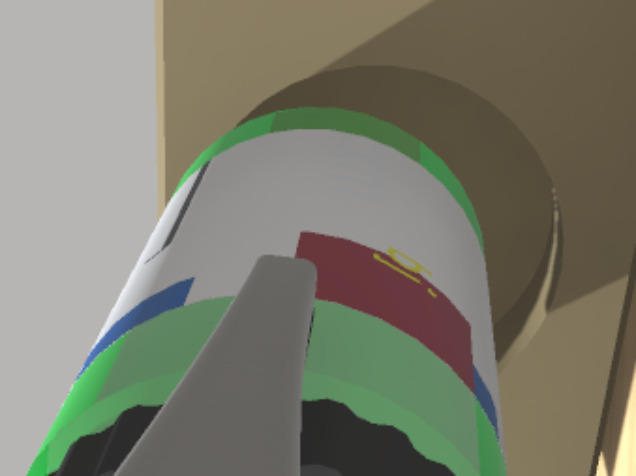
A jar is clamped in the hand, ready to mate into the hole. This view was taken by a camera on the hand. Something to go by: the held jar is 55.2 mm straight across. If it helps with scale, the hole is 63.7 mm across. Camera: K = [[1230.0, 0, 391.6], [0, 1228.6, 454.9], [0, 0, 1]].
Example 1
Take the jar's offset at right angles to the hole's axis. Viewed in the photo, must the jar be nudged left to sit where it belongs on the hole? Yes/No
No

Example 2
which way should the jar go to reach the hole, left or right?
right

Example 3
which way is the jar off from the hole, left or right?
left

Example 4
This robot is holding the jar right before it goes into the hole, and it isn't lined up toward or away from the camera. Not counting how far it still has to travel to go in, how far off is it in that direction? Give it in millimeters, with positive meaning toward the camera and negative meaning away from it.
-3 mm

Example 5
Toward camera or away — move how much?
3 mm toward the camera.

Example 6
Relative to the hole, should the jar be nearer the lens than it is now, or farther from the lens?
Nearer
